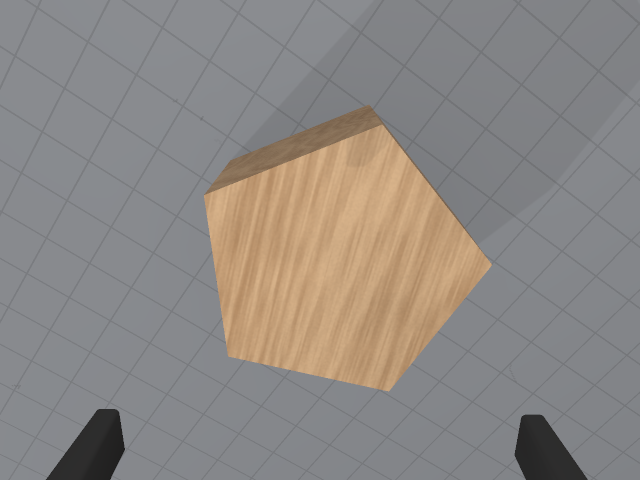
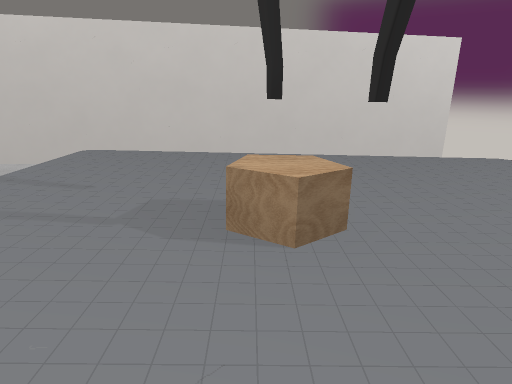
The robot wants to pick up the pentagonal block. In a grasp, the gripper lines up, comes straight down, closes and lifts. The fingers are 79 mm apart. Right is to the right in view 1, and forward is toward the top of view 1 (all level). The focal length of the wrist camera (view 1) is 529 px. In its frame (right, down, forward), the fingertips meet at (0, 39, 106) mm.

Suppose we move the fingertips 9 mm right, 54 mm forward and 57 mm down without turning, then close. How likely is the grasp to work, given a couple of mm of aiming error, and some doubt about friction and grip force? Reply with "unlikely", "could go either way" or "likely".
unlikely

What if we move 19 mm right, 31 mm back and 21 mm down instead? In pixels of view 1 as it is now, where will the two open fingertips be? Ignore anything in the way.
(240, 471) and (547, 475)

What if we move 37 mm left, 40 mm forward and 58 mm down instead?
(44, 168) and (331, 171)

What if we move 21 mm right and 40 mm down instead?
(251, 328) and (543, 332)

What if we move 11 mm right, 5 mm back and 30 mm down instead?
(210, 365) and (519, 370)

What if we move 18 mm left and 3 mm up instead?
(25, 442) and (431, 447)
